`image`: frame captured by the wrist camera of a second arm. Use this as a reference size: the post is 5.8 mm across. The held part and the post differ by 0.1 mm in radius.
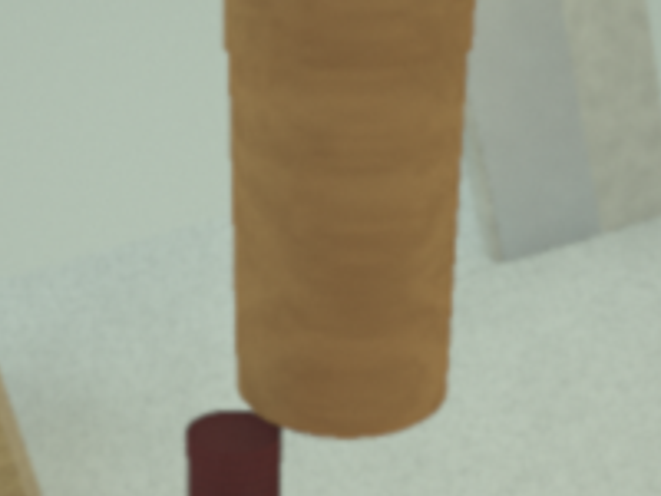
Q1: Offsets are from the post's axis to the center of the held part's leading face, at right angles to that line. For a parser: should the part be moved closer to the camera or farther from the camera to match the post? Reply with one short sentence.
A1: It should be moved closer to the camera.

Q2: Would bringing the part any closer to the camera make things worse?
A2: No

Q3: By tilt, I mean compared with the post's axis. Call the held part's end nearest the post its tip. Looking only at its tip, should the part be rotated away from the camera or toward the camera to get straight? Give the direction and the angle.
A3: Toward the camera, 5°

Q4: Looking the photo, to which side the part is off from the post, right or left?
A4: Right

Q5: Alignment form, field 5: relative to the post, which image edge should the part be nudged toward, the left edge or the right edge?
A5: Left edge

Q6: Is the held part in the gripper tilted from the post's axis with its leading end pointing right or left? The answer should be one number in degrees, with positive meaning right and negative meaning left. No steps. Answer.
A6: 1

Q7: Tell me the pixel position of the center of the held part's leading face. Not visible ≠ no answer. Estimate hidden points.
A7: (340, 385)

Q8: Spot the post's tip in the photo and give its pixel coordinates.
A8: (233, 430)

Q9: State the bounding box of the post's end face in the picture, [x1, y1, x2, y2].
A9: [185, 409, 282, 452]

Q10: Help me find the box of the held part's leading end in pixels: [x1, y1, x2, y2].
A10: [237, 338, 446, 441]

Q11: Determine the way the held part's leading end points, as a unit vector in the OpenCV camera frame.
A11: [0.03, 0.93, 0.36]

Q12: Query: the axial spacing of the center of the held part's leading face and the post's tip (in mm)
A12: 0.8 mm

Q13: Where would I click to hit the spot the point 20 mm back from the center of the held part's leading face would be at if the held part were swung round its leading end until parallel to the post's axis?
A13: (351, 73)

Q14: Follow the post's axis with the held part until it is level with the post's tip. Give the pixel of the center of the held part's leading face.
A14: (340, 396)
